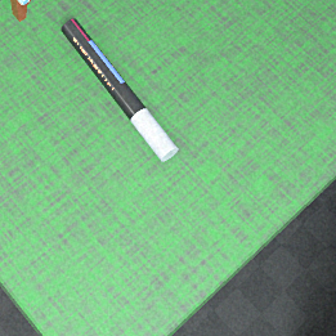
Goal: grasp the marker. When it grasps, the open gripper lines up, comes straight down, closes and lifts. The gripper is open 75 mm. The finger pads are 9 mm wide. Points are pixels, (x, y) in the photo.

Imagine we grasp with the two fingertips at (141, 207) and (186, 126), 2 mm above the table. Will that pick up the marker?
No.
